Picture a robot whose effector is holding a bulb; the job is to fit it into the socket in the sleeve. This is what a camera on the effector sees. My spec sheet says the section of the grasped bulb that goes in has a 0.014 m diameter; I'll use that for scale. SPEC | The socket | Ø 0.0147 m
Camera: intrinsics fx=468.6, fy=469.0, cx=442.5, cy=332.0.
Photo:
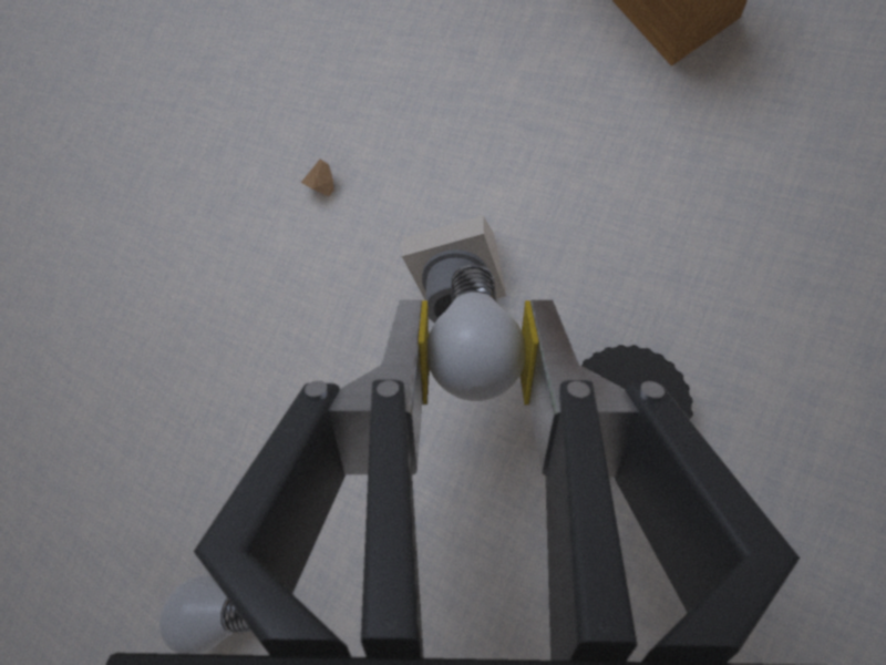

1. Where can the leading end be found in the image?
[472, 280]

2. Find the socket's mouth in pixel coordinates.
[455, 309]

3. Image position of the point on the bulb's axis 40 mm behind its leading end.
[476, 378]

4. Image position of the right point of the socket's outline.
[476, 309]

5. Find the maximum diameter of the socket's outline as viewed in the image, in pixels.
43 px

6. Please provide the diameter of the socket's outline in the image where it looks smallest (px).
30 px

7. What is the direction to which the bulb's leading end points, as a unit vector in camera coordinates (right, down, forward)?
[0.02, -0.71, 0.70]

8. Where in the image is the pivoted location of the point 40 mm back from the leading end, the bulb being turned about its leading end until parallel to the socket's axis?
[474, 381]

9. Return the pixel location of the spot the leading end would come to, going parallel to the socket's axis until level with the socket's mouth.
[472, 279]

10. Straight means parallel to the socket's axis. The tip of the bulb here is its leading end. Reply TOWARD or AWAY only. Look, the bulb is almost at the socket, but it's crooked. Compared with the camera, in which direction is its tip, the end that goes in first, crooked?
AWAY

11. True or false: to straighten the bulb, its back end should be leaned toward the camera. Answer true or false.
false

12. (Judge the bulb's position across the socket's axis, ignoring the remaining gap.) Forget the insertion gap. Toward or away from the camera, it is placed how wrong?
Too much toward the camera

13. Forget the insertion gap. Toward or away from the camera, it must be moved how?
Away from the camera

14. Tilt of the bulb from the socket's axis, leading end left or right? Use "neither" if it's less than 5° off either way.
neither

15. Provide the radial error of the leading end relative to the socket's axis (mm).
14.7 mm
